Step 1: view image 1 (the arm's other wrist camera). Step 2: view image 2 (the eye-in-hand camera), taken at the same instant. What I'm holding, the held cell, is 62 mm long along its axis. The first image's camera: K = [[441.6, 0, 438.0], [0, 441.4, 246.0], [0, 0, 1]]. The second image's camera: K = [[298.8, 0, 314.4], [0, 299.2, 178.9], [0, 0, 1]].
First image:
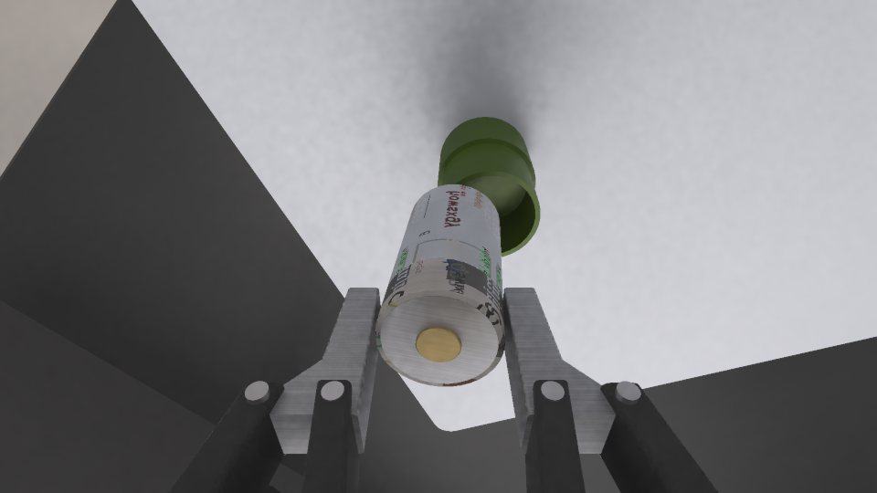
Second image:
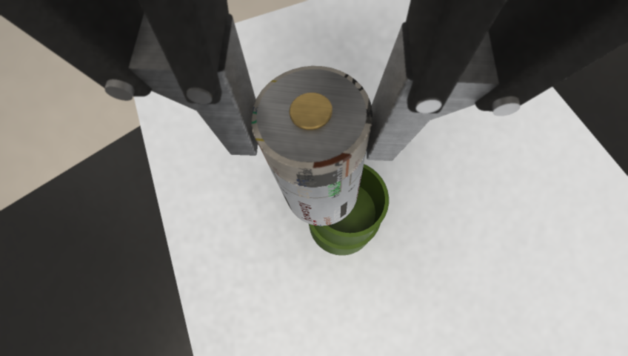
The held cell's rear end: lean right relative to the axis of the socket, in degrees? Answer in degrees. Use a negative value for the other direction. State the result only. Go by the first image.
-3
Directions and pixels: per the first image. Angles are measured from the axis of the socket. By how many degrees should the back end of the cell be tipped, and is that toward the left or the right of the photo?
3°, toward the right.
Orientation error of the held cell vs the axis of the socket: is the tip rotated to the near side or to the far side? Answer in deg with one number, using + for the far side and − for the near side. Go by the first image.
2
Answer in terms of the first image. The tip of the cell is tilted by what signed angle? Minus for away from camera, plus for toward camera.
-2°
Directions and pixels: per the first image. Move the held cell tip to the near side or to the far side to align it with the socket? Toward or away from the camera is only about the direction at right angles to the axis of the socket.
far side
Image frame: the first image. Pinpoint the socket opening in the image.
(489, 217)
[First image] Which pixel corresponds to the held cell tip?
(454, 225)
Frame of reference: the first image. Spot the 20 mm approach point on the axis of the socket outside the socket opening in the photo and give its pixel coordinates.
(492, 246)
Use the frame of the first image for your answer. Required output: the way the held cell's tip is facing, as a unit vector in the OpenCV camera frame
[0.10, -0.53, 0.85]
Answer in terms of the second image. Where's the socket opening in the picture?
(348, 197)
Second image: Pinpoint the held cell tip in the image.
(321, 190)
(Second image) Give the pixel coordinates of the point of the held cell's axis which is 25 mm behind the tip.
(318, 167)
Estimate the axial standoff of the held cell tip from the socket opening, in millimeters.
7
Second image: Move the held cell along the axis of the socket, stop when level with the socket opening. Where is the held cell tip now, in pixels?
(321, 195)
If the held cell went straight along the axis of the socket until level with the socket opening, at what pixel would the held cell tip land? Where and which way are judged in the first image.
(454, 215)
